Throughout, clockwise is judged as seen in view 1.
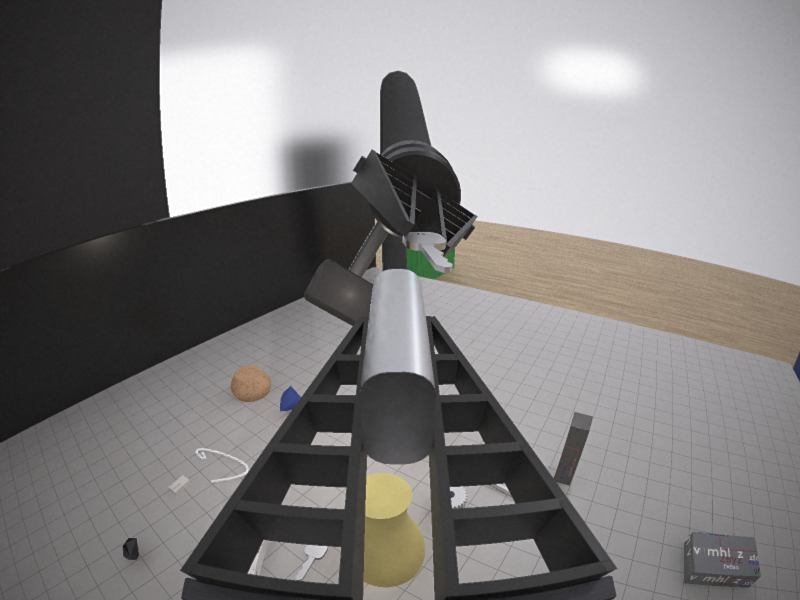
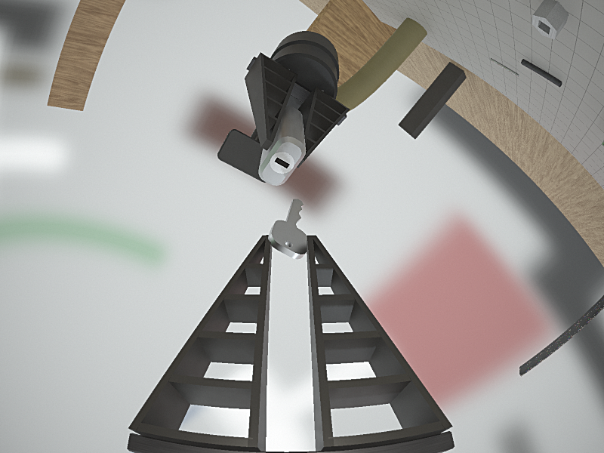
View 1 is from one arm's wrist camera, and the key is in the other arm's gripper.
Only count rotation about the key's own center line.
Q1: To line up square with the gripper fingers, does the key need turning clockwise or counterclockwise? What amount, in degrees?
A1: clockwise, 29°
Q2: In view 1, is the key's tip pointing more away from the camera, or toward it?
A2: toward
